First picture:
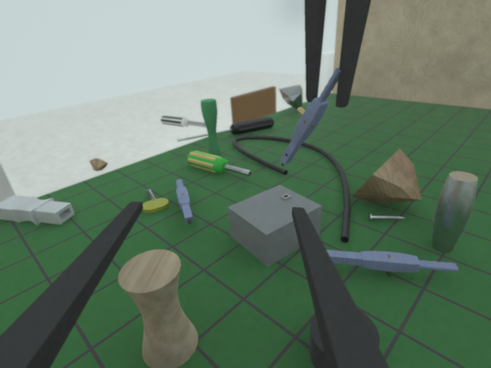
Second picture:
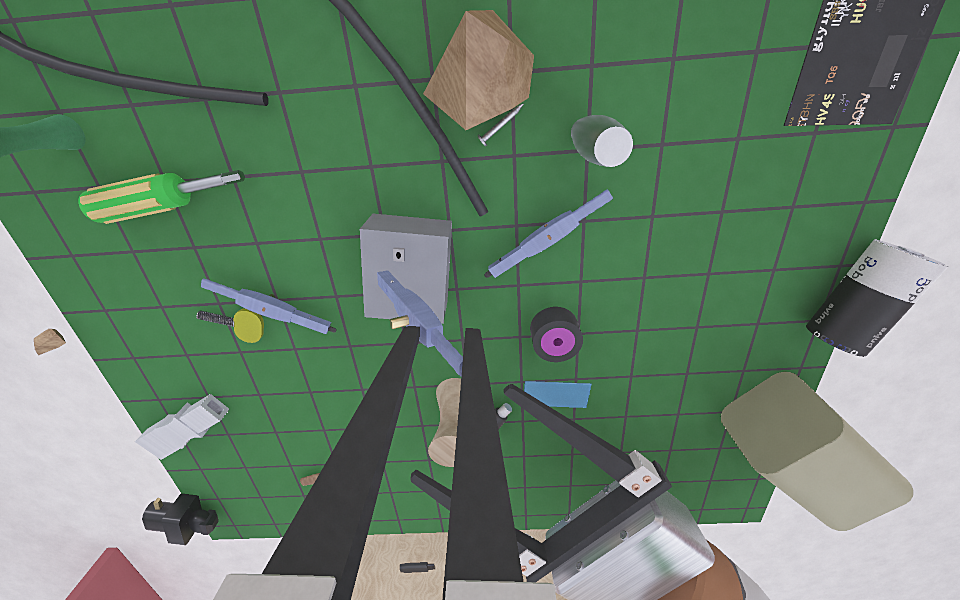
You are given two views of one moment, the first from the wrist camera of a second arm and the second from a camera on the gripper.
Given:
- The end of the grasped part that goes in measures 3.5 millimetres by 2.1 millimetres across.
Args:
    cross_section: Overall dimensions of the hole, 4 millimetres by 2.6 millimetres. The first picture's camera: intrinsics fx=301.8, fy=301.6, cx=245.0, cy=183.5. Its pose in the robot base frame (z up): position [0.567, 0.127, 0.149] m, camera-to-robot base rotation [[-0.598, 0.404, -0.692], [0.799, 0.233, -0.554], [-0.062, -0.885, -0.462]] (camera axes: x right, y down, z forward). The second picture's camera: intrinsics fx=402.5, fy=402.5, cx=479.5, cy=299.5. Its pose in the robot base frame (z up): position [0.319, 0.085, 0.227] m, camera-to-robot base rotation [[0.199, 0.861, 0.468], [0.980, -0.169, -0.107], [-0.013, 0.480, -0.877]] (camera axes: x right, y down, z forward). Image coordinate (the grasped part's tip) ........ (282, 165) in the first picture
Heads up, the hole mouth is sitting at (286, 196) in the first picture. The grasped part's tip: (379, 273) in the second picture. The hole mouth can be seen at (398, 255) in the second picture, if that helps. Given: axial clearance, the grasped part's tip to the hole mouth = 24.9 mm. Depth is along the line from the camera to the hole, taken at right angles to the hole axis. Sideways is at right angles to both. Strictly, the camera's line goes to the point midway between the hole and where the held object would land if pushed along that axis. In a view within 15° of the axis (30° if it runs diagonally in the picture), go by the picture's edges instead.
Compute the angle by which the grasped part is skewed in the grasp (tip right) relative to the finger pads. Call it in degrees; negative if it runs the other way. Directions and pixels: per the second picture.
-31
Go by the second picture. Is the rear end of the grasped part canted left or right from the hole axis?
Right
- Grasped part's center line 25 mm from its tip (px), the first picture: (296, 142)
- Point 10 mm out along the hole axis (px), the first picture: (286, 184)
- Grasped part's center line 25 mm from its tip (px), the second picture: (398, 295)
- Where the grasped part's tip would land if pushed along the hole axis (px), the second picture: (390, 253)
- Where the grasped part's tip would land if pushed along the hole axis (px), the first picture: (282, 194)
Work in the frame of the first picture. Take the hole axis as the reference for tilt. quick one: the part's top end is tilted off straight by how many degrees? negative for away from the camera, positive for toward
+23°
